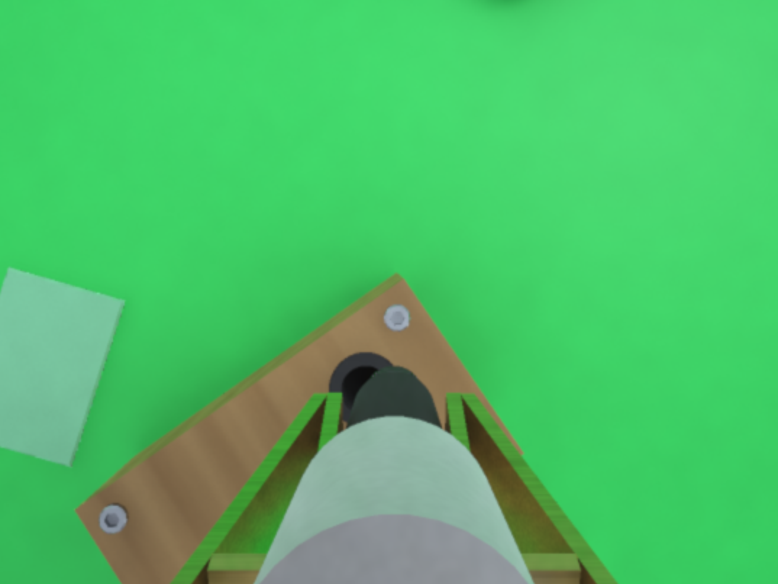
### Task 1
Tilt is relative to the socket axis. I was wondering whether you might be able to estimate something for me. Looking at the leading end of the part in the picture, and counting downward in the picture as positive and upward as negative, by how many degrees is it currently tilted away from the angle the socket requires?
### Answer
+2°
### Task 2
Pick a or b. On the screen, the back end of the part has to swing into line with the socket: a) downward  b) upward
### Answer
a
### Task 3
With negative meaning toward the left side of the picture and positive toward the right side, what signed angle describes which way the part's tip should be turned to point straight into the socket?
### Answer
-2°
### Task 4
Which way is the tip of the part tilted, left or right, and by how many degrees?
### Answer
Right, 2 degrees
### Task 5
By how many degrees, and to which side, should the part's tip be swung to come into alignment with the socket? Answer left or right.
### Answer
2 degrees, left
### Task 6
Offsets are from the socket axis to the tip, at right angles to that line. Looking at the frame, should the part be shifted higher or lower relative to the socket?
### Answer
Lower
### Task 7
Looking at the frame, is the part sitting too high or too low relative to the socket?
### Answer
Too high
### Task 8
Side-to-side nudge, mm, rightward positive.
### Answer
-4.7 mm
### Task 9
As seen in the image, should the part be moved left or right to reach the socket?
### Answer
Left
